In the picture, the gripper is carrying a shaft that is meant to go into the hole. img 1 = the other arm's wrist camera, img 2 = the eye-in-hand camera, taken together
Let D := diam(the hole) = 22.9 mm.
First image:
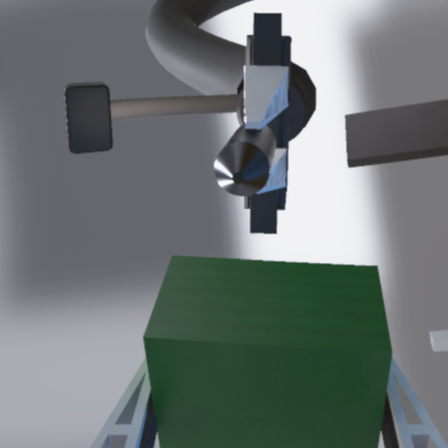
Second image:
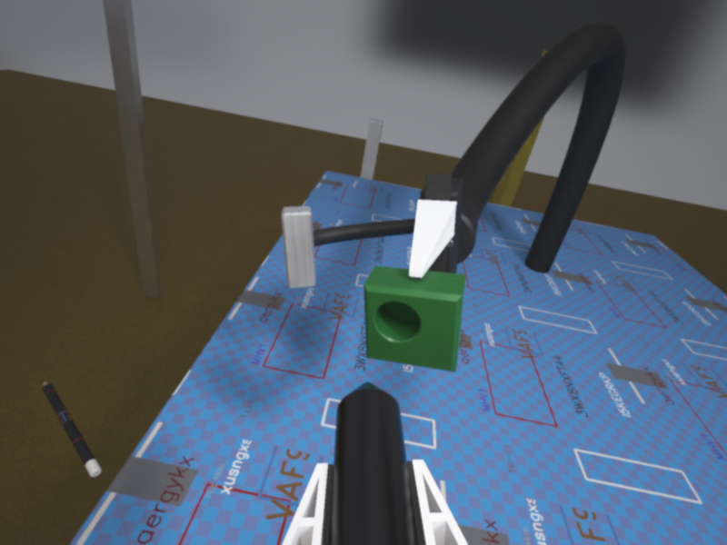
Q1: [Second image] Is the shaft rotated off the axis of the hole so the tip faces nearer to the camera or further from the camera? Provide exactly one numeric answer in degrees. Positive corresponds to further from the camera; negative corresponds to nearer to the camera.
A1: +6
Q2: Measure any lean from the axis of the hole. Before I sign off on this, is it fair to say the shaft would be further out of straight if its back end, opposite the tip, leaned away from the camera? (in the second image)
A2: No
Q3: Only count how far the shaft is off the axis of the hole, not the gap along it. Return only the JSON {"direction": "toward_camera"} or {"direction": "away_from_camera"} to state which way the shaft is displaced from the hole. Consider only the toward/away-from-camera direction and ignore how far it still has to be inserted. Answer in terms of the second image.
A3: {"direction": "toward_camera"}
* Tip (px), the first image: (238, 178)
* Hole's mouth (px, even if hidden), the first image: (255, 309)
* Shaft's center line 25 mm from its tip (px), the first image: (245, 161)
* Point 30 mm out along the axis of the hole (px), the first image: (265, 229)
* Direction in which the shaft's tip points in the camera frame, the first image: [-0.06, 0.14, -0.99]
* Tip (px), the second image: (367, 386)
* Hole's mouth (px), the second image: (396, 322)
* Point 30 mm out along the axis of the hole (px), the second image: (382, 359)
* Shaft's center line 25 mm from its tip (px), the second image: (369, 444)
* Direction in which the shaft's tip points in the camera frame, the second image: [-0.02, -0.44, 0.90]
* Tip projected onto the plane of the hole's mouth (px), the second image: (401, 302)
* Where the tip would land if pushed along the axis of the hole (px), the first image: (206, 313)
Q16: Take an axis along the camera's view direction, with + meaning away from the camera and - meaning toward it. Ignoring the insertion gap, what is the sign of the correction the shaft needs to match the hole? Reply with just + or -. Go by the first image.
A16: -
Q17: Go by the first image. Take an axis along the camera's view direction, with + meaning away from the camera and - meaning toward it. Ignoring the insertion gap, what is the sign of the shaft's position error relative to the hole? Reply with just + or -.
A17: +
